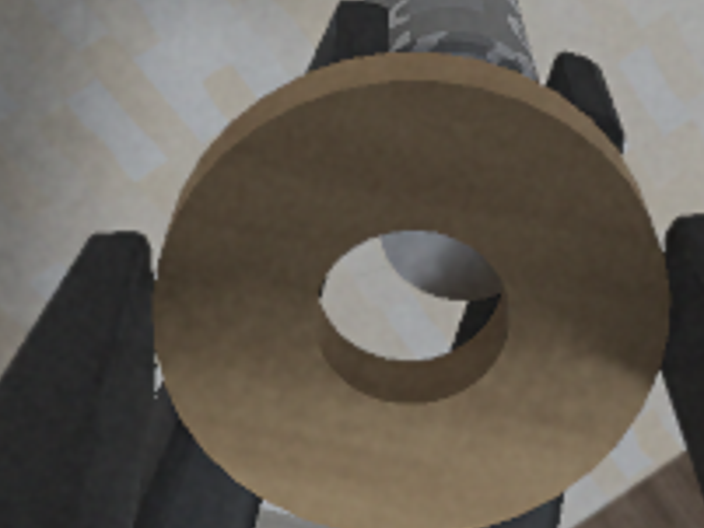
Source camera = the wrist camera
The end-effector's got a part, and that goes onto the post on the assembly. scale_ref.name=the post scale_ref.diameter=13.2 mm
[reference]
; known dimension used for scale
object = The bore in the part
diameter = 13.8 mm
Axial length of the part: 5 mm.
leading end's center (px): x=410, y=278
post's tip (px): x=465, y=224
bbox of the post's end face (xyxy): [379, 146, 550, 300]
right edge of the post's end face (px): x=551, y=217
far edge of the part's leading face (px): x=427, y=487
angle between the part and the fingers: 2 degrees
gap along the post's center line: 4 mm
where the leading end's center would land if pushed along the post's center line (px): x=409, y=249
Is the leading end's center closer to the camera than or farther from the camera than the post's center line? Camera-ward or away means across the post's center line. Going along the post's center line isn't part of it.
farther
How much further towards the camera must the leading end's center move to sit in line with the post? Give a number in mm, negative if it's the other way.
+2
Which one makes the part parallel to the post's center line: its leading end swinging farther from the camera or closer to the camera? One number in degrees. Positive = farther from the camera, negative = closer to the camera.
0
